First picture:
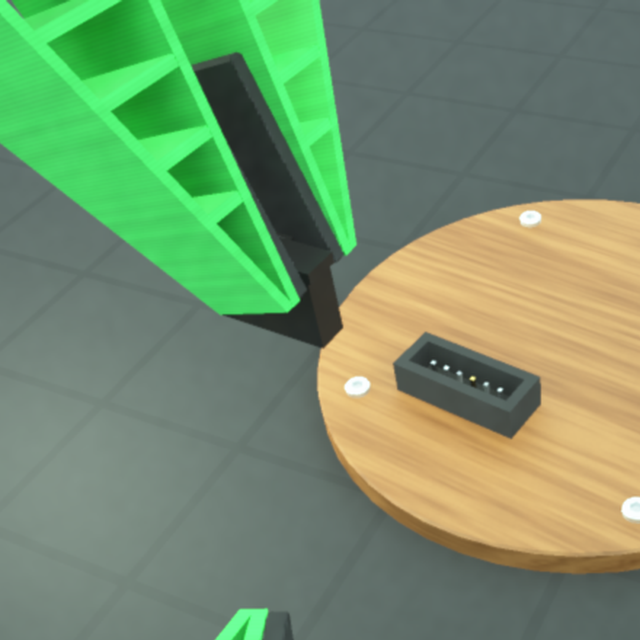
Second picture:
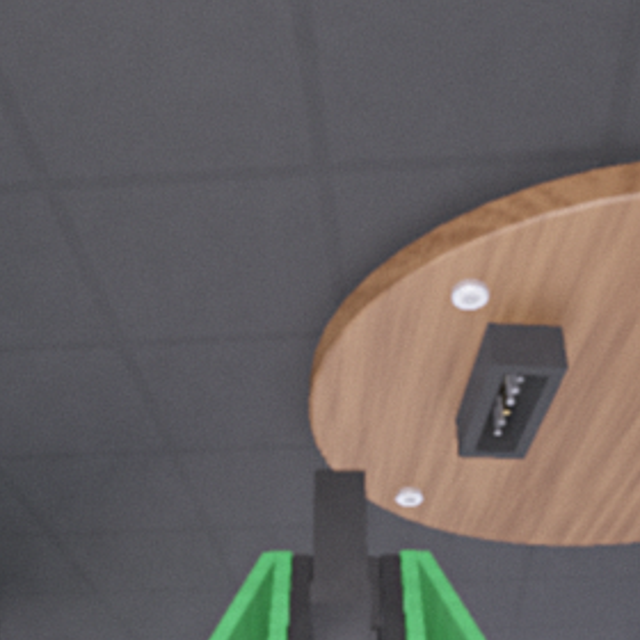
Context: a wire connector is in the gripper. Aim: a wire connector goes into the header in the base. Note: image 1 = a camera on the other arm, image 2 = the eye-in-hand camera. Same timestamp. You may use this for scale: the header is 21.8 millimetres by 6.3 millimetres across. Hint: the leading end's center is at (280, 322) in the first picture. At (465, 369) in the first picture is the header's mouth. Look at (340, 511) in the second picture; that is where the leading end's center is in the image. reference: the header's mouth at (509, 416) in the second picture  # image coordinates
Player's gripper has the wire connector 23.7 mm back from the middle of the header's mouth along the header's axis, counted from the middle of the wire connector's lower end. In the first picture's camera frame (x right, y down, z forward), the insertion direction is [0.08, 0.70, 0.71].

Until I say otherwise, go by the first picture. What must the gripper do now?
Roll the wire connector 5° clockwise, as seen from its rear end. Move the wire connector 30 mm to the right and 7 mm further from the camera. Then guide it straight in.

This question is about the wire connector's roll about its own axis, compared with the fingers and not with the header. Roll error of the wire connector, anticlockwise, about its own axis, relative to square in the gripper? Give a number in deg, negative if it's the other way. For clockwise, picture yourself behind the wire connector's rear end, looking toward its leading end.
0
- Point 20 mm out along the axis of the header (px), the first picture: (456, 283)
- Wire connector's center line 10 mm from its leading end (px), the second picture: (341, 595)
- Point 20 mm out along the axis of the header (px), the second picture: (523, 545)
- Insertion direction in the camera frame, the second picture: [0.00, -0.83, 0.55]
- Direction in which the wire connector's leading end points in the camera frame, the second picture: [0.00, -0.83, 0.56]
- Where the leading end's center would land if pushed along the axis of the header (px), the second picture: (340, 343)
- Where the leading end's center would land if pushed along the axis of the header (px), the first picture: (308, 424)
